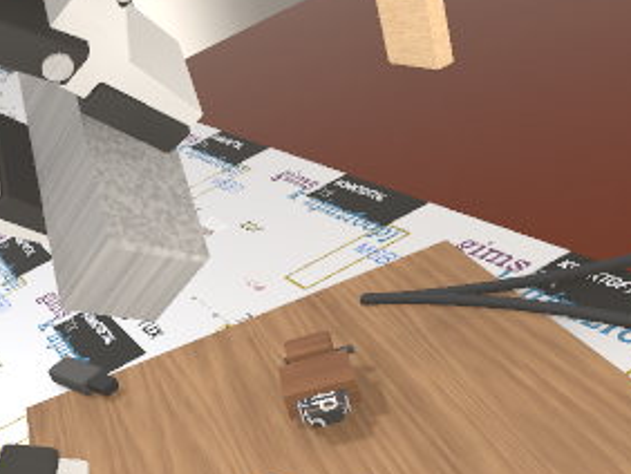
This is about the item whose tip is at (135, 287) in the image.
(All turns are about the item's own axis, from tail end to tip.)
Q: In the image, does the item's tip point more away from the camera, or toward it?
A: Toward

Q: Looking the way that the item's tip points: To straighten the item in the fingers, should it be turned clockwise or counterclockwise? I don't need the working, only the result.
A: Counterclockwise

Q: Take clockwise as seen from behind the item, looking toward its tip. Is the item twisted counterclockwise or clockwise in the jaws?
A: Clockwise

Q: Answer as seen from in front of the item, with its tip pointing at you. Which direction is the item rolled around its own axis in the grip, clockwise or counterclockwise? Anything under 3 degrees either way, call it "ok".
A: Counterclockwise
